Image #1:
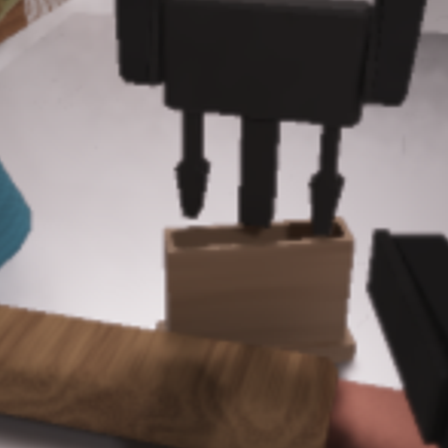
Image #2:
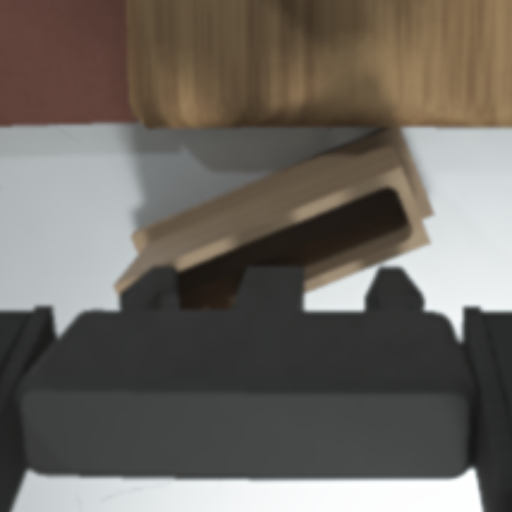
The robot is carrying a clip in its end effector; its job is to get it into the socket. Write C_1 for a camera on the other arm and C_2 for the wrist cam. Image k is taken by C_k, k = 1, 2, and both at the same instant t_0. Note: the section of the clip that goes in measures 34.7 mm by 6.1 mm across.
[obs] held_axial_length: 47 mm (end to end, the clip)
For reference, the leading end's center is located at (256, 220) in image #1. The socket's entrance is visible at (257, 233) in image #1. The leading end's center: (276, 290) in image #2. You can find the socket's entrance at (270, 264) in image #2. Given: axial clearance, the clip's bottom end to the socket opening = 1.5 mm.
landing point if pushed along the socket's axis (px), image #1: (256, 226)
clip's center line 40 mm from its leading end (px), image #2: (248, 406)
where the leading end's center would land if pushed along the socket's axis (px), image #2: (277, 287)
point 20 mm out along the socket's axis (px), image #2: (258, 307)
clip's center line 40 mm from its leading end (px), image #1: (264, 33)
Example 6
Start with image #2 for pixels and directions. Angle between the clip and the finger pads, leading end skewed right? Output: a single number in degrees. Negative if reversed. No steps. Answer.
1
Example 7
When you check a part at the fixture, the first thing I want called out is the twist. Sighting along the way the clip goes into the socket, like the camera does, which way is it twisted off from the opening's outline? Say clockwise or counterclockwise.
clockwise
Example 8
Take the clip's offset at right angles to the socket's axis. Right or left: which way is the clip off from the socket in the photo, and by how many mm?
Right, 0.9 mm
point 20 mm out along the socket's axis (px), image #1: (261, 145)
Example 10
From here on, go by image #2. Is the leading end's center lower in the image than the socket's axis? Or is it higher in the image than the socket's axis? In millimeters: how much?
lower, 2.8 mm
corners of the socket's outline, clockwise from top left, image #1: (170, 230), (337, 220), (346, 236), (174, 248)
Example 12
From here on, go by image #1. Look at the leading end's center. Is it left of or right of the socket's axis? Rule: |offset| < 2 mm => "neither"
neither
